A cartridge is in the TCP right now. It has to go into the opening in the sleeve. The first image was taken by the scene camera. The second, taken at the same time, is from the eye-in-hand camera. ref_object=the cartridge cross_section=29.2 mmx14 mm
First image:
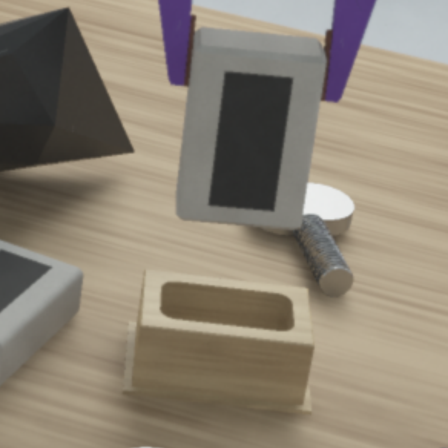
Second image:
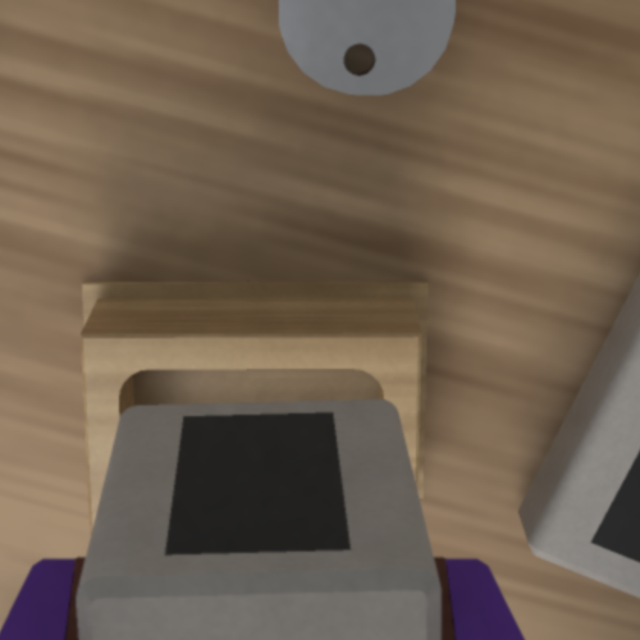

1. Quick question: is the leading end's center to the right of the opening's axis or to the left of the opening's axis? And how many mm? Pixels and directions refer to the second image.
1.2 mm right
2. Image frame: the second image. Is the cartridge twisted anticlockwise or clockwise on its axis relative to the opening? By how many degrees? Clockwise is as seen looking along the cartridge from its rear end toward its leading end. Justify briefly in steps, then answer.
Across its leading end, its midline runs from (134, 463) to (386, 456)
Matched to the opening, that would run from (134, 461) to (386, 459)
So it's rolled about 1° anticlockwise
Answer: 1° anticlockwise
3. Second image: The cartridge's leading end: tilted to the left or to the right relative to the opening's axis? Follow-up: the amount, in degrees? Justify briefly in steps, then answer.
Leading end at (260, 460)
30 mm back along its center line: (260, 585)
If it were straight, that would be at (250, 581)
The difference has a component of 9.7 px to the right
At about 11.34 px/mm, that's 9.7 / 11.34 = 0.9 mm
Its rear end leans asin(0.9 / 30) = 2° that way, so its leading end points to the left
Answer: 2° left
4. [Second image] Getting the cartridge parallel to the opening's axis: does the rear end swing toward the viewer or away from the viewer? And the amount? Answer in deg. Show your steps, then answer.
If it were straight, the cartridge would be seen about 21° from end-on
It's seen about 22° from end-on
Its rear end leans 22 - 21 = 1° away from the viewer, so its leading end points toward the viewer
Answer: 1° toward
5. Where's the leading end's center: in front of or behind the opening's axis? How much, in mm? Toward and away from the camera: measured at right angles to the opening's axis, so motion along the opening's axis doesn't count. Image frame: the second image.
8.4 mm in front
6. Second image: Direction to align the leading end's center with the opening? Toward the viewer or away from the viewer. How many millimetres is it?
8.4 mm away
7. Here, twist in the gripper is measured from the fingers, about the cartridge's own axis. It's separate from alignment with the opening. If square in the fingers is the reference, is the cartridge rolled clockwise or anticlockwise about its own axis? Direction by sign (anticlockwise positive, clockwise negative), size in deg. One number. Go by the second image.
2
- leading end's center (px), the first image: (237, 213)
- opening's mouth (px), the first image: (227, 305)
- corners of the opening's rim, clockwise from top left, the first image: (161, 279), (291, 294), (295, 333), (159, 317)
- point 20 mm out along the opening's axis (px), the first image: (239, 235)
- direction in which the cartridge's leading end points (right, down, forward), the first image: [-0.12, 0.91, 0.39]
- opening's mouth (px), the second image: (251, 437)
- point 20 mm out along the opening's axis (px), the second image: (245, 497)
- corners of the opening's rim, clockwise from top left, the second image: (117, 369), (384, 368), (382, 503), (123, 503)
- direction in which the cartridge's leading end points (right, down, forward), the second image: [0.00, -0.33, 0.94]
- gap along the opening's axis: 30.0 mm
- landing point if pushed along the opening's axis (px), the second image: (267, 374)
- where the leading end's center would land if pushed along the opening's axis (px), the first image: (219, 322)
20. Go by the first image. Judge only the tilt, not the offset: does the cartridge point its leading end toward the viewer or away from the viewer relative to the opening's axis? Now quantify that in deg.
1° toward
